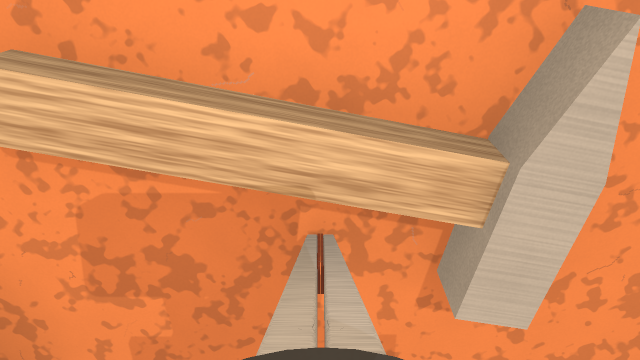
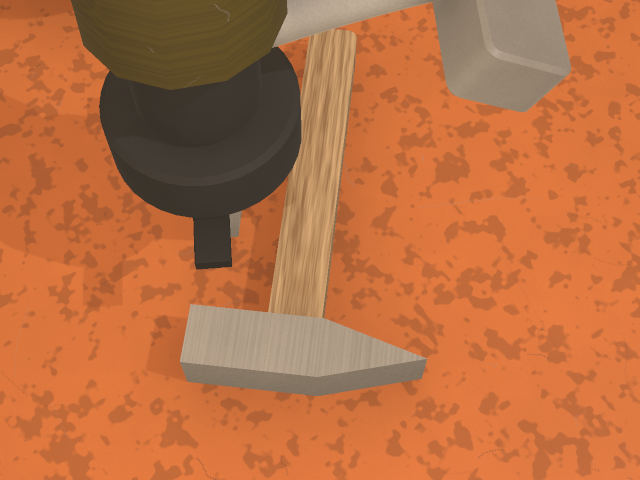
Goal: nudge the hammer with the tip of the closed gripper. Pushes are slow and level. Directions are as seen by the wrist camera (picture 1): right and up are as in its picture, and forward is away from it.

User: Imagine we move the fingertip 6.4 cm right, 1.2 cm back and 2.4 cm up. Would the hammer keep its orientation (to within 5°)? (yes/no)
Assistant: yes

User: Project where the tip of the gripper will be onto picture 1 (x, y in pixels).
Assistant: (524, 177)

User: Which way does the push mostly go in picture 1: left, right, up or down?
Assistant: right

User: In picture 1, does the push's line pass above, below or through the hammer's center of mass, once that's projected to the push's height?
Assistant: Through it

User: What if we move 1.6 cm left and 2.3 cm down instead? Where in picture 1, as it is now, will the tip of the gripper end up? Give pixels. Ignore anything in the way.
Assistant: (273, 314)
